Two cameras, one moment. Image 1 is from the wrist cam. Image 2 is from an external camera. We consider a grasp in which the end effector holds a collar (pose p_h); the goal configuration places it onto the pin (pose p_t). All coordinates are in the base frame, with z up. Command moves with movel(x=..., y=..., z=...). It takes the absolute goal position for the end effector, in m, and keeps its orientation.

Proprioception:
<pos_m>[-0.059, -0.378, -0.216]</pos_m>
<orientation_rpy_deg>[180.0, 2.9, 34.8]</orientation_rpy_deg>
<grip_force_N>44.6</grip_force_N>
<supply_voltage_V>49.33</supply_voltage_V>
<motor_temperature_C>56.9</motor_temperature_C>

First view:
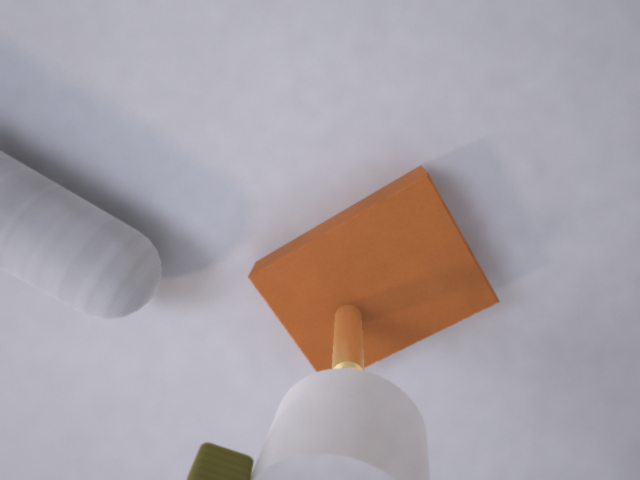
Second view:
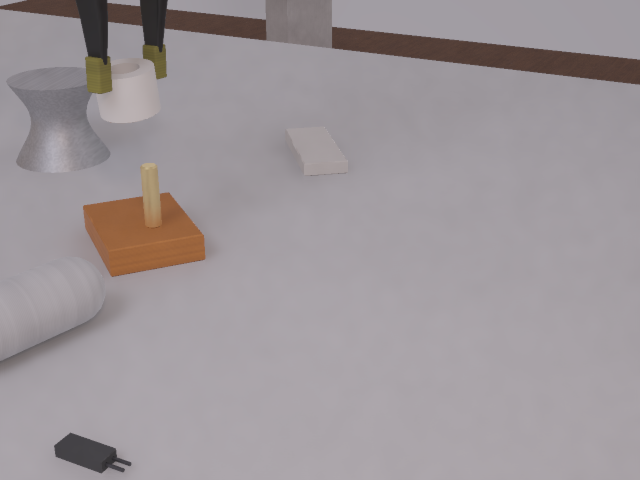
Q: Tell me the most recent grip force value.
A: 44.6 N
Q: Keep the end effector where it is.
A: movel(x=-0.059, y=-0.378, z=-0.216)
